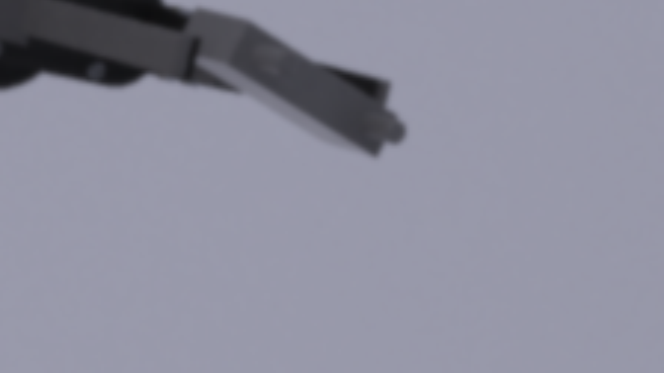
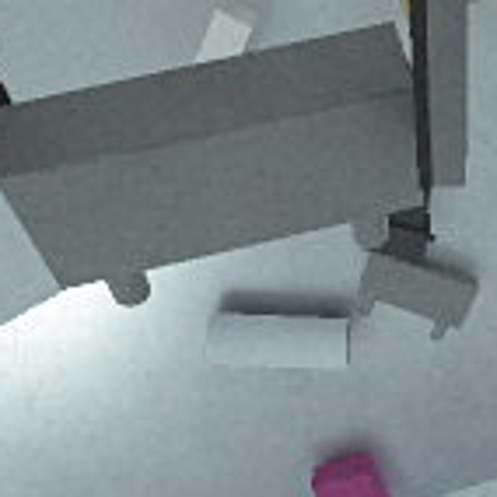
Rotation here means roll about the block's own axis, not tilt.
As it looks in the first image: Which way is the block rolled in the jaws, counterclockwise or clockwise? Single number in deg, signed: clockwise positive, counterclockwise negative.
16

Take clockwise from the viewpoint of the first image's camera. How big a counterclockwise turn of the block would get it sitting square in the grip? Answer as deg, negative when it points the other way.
16

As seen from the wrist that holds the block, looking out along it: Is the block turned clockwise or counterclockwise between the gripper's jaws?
Counterclockwise

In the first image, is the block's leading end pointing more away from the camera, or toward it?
Toward
